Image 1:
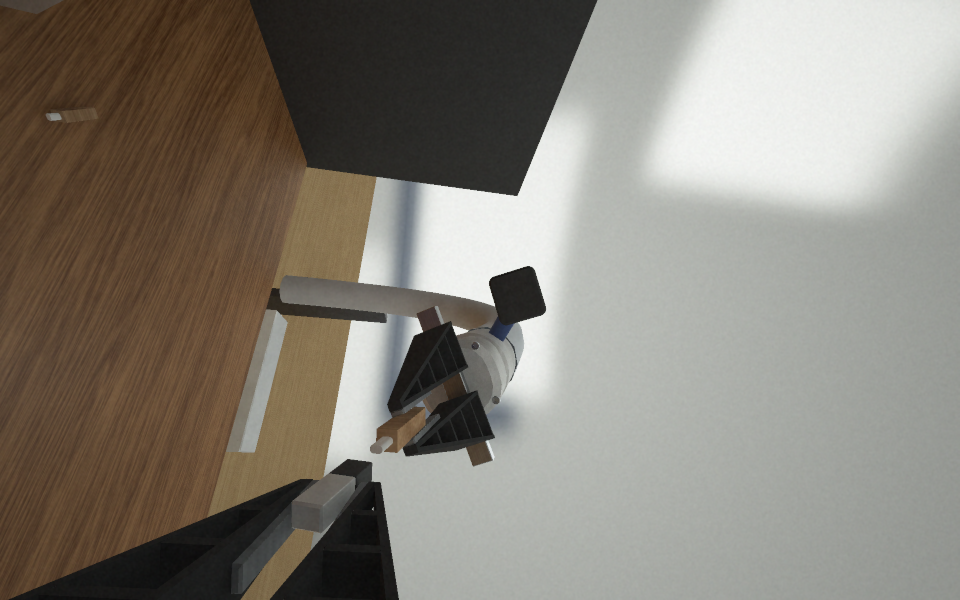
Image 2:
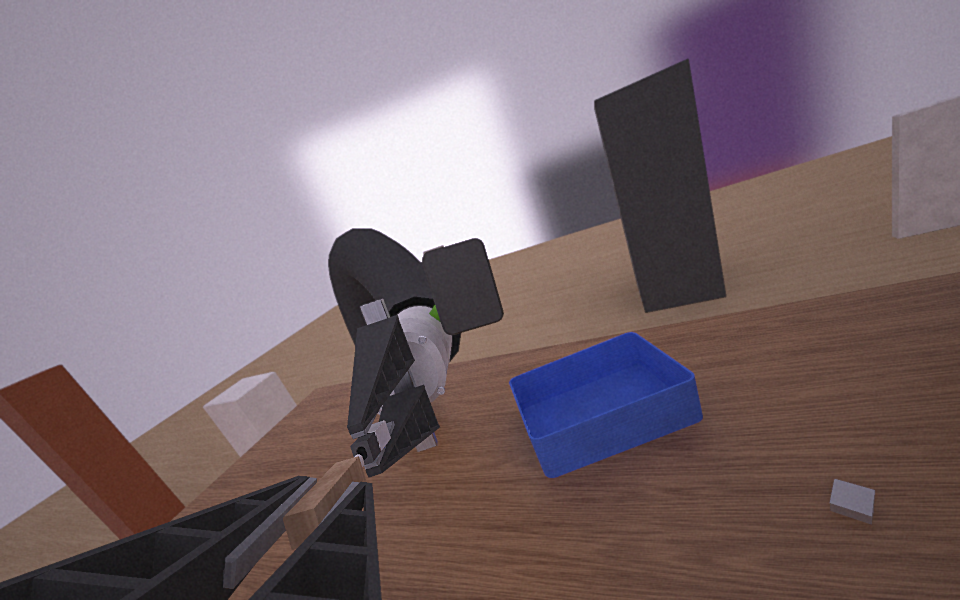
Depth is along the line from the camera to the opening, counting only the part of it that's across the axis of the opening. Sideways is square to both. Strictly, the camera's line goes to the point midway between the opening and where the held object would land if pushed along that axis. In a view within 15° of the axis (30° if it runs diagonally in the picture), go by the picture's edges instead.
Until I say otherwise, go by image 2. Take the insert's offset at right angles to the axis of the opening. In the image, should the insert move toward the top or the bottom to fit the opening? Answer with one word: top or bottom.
bottom
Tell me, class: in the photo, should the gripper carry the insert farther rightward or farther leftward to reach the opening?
It should carry it farther leftward.
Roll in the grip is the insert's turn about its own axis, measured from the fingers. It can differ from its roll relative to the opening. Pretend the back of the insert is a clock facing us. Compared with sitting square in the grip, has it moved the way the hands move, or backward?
It has moved backward, 22°.
